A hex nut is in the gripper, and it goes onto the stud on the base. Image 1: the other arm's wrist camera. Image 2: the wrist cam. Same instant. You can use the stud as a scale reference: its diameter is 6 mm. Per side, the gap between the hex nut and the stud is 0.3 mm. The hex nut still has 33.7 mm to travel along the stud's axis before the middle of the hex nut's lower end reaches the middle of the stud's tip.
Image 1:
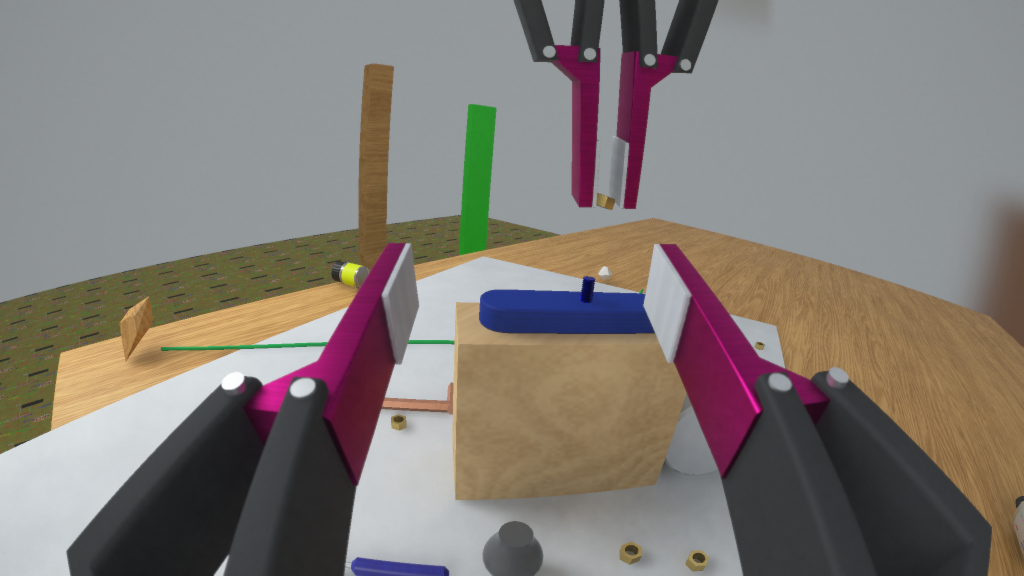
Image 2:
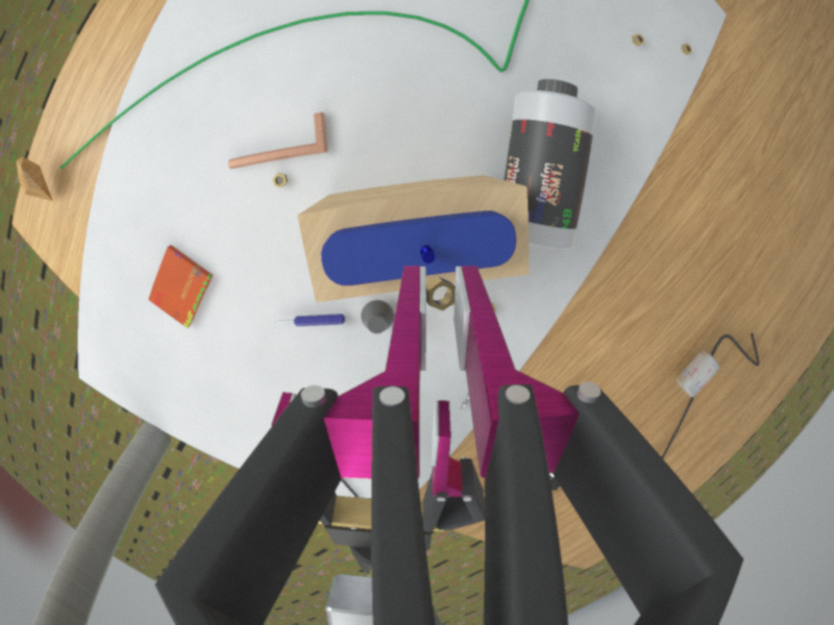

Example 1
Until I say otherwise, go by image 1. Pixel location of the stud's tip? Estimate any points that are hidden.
[589, 278]

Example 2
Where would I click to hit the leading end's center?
[600, 206]

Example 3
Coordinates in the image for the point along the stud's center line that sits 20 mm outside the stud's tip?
[595, 235]

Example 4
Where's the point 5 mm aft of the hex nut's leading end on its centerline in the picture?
[604, 195]

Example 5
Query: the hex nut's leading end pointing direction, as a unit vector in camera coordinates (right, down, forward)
[-0.29, 0.91, 0.29]

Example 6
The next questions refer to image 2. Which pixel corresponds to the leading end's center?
[437, 291]

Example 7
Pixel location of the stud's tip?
[428, 257]

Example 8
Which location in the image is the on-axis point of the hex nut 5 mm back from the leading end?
[442, 295]

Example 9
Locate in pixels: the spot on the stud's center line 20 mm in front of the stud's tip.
[433, 272]

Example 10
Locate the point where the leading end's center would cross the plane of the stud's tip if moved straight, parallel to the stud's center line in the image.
[428, 263]

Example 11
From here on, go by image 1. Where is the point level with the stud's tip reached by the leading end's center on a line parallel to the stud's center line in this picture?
[590, 279]

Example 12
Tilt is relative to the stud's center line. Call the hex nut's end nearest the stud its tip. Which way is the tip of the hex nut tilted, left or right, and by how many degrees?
Left, 12 degrees

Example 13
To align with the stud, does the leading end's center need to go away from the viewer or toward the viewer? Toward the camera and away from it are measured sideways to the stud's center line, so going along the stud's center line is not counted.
away

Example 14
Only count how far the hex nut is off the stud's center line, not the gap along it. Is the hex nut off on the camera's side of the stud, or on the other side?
the camera's side

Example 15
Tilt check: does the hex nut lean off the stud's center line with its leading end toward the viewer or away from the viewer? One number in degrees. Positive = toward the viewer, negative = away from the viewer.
4

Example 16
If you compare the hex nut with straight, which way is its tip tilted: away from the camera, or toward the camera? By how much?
Toward the camera, 4 degrees

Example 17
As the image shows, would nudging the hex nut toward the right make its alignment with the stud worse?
Yes

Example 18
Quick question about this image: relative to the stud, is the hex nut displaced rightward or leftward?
It's displaced rightward.
